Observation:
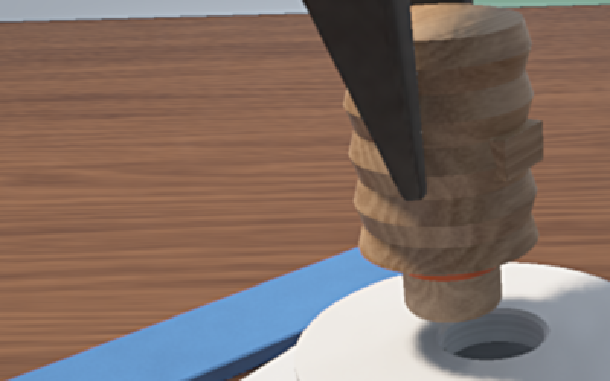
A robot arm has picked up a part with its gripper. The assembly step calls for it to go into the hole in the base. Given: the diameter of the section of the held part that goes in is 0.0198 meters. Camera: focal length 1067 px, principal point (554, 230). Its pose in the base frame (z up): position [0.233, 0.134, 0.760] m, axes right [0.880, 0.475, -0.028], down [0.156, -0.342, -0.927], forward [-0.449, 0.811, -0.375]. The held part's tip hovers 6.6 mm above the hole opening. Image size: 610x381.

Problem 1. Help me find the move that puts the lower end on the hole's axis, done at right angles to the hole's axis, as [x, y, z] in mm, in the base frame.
[7.4, 2.4, 0.0]

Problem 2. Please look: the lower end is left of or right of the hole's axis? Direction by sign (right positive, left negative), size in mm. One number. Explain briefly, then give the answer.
Lower end at (453, 301), hole at (492, 332)
Gap along the axis ≈ 6.6 mm
Pushed straight in, it lands at (455, 330)
Its miss has a component of 36.8 px left
Scale that way ≈ 4.94 px/mm
Offset = 36.8 / 4.94 = 7.4 mm
=> -7.4

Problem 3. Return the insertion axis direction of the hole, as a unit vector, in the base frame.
[0.00, 0.00, -1.00]

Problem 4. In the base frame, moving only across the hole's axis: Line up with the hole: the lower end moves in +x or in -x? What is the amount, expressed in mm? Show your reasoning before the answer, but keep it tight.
Move right ≈ 7.4 mm, along [0.83, 0.56, 0.00]
Move away from the camera ≈ -2.1 mm, along [-0.56, 0.83, 0.00]
x: 7.4 × 0.83 + -2.1 × -0.56 = 7.3 mm
=> +x, 7.3 mm

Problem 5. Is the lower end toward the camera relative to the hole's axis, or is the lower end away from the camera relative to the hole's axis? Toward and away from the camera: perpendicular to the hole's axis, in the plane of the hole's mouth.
Away

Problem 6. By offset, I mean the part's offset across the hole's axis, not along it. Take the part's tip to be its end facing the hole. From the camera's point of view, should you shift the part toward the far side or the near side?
The near side

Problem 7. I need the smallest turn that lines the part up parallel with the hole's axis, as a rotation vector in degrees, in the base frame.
[0, 0, 0]

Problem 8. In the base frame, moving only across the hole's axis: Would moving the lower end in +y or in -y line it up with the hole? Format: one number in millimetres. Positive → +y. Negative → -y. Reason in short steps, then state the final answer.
Move right ≈ 7.4 mm, along [0.83, 0.56, 0.00]
Move away from the camera ≈ -2.1 mm, along [-0.56, 0.83, 0.00]
y: 7.4 × 0.56 + -2.1 × 0.83 = 2.4 mm
=> 2.4
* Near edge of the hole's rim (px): (495, 357)
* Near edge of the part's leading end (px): (454, 322)
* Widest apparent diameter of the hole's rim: 104 px
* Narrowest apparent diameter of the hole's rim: 48 px
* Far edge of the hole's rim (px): (490, 309)
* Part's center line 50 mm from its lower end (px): (436, 56)
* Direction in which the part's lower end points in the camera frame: [0.03, 0.92, 0.38]
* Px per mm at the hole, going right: 4.9
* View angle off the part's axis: 64°
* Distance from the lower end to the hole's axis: 7.7 mm
